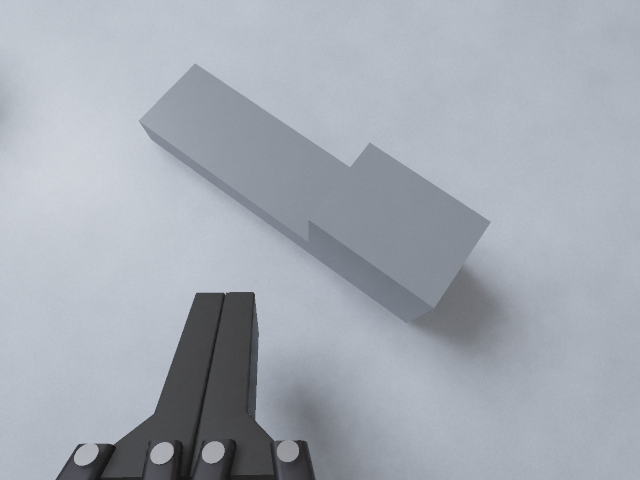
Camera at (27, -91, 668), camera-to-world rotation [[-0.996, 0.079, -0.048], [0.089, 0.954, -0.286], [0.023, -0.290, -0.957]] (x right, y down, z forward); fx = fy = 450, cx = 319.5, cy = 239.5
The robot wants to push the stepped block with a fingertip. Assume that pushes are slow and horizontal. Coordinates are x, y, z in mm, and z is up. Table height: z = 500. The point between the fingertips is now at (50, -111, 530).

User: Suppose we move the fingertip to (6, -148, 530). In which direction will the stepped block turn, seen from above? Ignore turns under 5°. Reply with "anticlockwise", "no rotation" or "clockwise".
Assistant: anticlockwise

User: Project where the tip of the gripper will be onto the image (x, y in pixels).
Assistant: (358, 192)

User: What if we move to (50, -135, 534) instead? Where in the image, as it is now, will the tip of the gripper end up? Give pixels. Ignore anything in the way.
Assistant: (225, 236)
